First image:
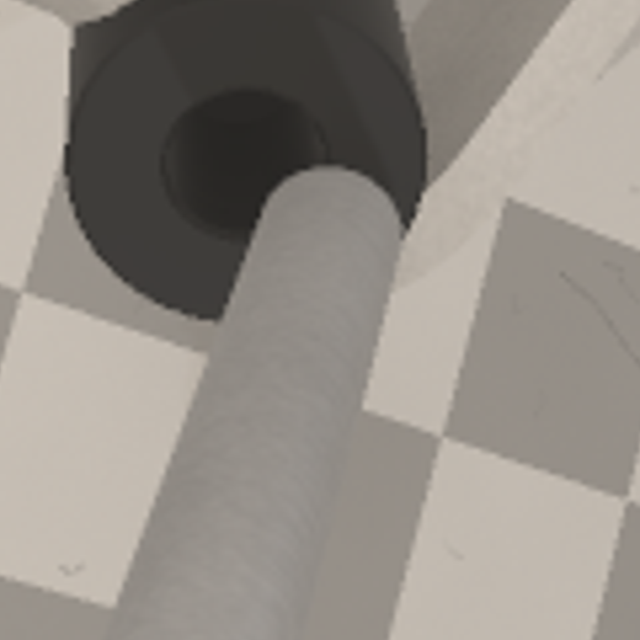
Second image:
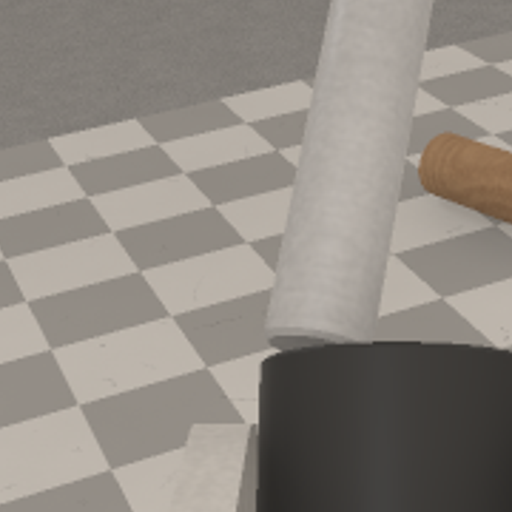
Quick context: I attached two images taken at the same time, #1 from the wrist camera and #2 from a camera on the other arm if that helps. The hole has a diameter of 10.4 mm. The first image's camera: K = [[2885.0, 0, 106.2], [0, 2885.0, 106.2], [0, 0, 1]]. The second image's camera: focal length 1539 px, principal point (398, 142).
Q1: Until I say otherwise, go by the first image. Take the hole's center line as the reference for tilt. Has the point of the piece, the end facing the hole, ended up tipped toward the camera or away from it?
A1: Away from it
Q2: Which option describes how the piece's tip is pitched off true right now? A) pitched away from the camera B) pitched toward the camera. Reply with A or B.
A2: A
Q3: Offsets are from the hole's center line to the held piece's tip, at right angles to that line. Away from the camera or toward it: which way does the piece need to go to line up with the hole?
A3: toward
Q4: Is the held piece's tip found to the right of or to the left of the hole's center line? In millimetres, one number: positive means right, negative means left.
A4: 5
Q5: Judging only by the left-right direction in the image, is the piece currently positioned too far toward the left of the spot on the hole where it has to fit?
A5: No
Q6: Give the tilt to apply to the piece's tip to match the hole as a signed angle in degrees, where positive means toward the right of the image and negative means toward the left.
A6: -10°
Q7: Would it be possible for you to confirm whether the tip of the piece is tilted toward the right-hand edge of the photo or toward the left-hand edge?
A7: It is tilted toward the right-hand edge.
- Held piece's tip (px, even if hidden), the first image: (331, 231)
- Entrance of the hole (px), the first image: (246, 165)
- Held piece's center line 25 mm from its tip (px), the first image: (281, 394)
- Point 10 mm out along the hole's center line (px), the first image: (251, 231)
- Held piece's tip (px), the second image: (316, 349)
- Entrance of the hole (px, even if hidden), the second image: (398, 362)
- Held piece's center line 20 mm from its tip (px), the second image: (356, 139)
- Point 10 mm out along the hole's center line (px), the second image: (398, 250)
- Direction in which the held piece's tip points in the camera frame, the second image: [-0.16, 0.91, -0.37]
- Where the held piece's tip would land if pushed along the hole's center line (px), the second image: (316, 360)
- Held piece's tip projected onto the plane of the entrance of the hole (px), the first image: (330, 225)
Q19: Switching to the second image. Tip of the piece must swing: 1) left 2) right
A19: 2
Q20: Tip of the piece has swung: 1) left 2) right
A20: 1
